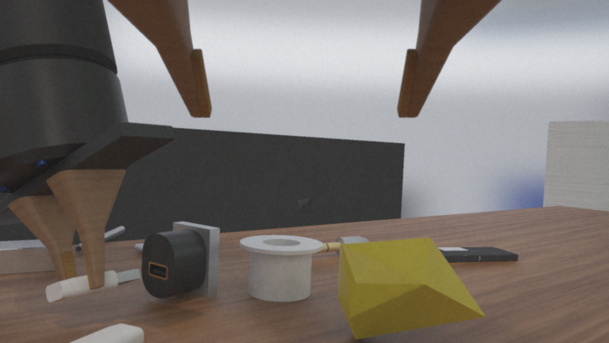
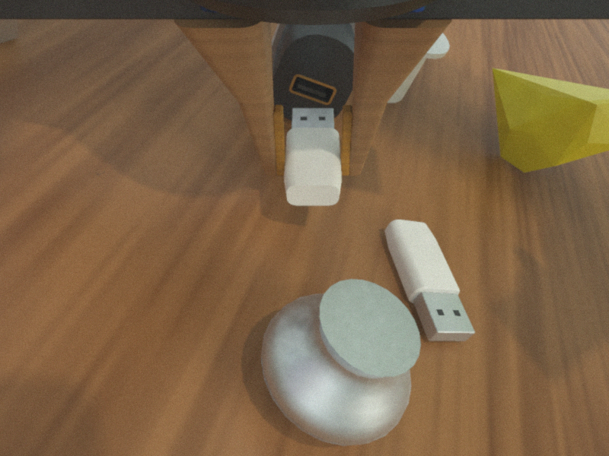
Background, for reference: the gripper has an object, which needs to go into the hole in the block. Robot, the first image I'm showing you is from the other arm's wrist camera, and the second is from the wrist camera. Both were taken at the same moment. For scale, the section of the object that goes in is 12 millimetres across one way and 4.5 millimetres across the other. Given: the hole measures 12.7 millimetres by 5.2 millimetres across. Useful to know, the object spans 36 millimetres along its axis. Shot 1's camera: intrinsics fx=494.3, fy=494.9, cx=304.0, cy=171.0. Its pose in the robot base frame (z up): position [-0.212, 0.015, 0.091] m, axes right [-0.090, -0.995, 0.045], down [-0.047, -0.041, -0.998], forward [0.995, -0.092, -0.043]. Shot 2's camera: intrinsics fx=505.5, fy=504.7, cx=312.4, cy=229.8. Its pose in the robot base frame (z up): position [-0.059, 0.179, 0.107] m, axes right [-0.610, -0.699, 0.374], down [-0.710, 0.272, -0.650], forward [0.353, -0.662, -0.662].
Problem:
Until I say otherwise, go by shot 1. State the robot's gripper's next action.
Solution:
Turn the object 22° clockwise, as seen from its back end. Then guide it straight in.

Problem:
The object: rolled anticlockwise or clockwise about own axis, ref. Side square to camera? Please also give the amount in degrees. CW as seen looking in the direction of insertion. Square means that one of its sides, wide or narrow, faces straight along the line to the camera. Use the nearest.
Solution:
4° anticlockwise
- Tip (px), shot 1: (132, 275)
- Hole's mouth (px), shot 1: (157, 270)
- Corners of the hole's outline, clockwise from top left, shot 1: (149, 263), (166, 267), (166, 278), (149, 273)
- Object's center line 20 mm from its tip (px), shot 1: (92, 284)
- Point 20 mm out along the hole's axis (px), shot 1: (121, 278)
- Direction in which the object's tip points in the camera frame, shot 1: [0.59, -0.01, 0.81]
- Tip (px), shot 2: (312, 114)
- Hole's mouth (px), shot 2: (312, 89)
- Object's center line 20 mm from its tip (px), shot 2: (312, 155)
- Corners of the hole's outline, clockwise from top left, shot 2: (296, 76), (334, 89), (328, 103), (291, 90)
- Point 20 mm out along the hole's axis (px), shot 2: (312, 125)
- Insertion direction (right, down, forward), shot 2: [0.00, -0.71, 0.70]
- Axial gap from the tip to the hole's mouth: 14 mm
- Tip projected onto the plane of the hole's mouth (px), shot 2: (312, 89)
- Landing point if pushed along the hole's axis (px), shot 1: (158, 270)
